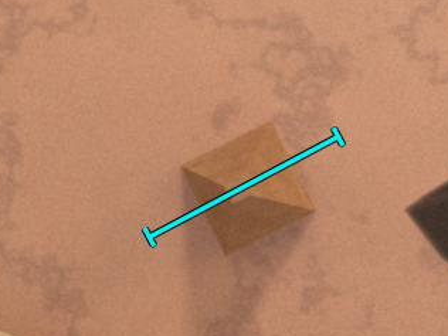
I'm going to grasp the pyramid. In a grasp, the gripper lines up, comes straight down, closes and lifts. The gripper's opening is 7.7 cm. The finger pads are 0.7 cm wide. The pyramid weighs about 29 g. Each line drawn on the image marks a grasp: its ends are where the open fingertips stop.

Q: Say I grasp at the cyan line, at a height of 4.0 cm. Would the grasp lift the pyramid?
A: Yes.
